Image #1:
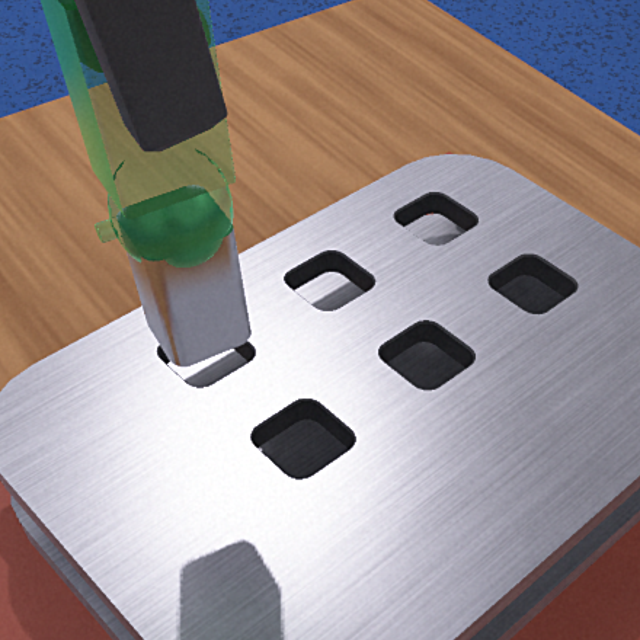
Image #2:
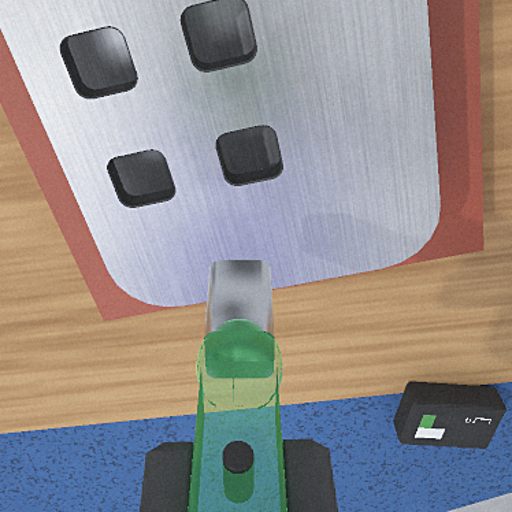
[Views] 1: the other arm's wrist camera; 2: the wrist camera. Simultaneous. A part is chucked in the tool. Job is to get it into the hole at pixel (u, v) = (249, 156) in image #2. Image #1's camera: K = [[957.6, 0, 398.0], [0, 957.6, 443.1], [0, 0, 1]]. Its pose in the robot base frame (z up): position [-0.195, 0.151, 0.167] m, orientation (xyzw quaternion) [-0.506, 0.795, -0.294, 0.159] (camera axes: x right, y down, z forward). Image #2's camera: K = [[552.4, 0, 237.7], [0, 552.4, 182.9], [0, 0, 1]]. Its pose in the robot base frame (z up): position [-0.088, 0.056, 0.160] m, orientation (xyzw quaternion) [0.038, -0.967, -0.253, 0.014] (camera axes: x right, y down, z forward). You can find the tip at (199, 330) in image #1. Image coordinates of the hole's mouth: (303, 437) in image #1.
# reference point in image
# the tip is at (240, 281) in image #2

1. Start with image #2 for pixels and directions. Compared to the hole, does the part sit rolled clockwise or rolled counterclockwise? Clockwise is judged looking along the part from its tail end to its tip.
Clockwise
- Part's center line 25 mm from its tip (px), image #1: (166, 185)
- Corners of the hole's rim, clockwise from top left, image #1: (245, 434), (307, 394), (361, 439), (298, 483)
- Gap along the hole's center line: 30 mm
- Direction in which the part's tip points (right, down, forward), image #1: [0.00, 0.62, 0.78]
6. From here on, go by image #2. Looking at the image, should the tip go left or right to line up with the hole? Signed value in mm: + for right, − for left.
+3
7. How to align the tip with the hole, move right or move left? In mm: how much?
Right, 3 mm
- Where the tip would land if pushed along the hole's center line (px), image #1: (220, 457)
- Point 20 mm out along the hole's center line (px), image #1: (298, 355)
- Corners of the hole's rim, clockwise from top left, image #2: (214, 136), (272, 124), (283, 175), (228, 186)
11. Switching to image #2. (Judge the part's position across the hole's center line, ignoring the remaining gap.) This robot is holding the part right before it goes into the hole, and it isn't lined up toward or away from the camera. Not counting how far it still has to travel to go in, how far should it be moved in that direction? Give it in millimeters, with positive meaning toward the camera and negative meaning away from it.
+14 mm
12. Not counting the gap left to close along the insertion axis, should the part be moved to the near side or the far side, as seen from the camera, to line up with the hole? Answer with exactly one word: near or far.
near
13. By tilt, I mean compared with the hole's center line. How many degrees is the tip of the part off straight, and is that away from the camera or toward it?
3°, toward the camera
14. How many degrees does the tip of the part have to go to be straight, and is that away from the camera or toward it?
3°, away from the camera
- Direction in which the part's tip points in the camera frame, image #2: [0.01, -0.53, 0.85]
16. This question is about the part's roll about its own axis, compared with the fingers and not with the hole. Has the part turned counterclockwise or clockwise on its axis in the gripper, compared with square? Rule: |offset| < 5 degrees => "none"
none
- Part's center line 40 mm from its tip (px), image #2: (238, 467)
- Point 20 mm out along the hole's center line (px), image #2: (252, 199)
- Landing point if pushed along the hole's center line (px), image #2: (238, 206)
